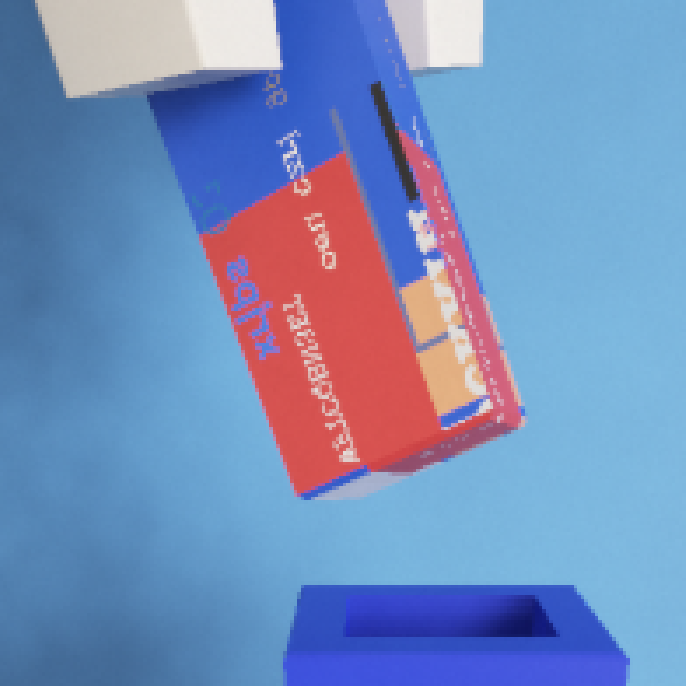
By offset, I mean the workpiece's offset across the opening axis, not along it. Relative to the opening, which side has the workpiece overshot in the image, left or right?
Left

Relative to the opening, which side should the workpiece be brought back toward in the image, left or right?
Right

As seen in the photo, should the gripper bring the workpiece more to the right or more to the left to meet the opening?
It should bring it more to the right.

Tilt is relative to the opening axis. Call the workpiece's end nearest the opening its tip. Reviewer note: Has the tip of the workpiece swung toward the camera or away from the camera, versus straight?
The tip has swung 15° toward the camera.

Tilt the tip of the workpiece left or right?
Left
